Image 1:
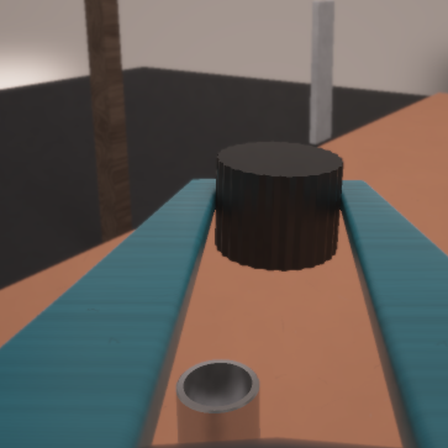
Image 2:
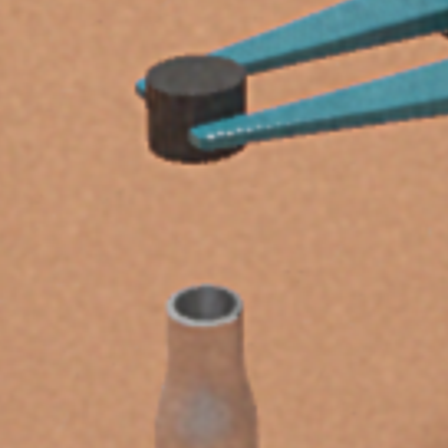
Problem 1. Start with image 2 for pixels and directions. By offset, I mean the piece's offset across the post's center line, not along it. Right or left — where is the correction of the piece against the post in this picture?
Right
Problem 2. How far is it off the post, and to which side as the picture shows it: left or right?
1.4 mm to the left
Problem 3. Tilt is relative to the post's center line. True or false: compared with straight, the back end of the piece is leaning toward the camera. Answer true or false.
false
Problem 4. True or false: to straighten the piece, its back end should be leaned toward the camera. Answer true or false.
true
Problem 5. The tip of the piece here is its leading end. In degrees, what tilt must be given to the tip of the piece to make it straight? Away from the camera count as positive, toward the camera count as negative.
+2°
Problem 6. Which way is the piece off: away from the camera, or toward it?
away
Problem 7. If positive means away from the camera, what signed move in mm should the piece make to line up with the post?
-15.9 mm
